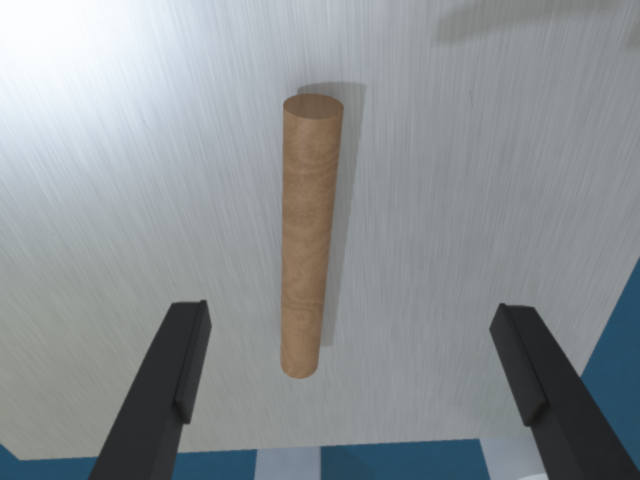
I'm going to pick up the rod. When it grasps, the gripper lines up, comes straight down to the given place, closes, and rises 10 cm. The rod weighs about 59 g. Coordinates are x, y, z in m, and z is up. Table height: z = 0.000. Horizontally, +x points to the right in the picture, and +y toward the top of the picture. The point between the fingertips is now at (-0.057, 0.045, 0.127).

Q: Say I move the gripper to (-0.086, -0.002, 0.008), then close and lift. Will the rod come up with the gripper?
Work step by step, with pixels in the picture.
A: Open fingertips: (207, 194) and (342, 196)
Their height above the table: 0.008 m
Way in: clear.
The fingers overlap it by 0.018 m from their tips.
Width at the pads: 0.025 m
Once gripped, the pads press on it head-on.
Weight: about 59 g
Center of mass: (304, 264), 0.043 m horizontally from the middle of where it's gripped
The pads can hold that.
Answer: Yes
